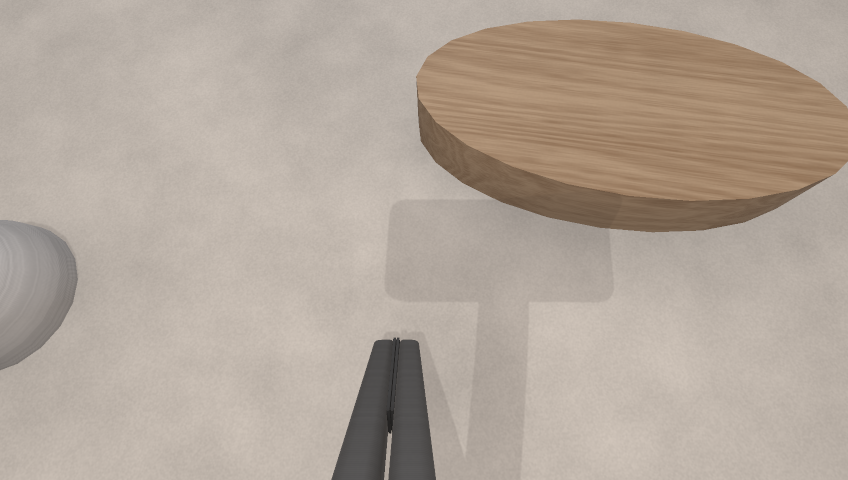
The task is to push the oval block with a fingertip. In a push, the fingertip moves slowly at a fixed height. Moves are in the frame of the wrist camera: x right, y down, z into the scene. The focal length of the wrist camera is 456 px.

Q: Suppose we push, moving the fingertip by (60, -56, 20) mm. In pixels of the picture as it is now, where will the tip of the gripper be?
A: (586, 161)

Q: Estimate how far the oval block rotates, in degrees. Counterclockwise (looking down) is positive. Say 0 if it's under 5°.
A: 0

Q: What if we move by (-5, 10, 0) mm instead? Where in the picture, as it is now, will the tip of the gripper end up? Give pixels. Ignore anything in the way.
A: (380, 384)

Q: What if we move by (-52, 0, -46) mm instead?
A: (91, 409)

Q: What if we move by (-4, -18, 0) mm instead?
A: (384, 284)
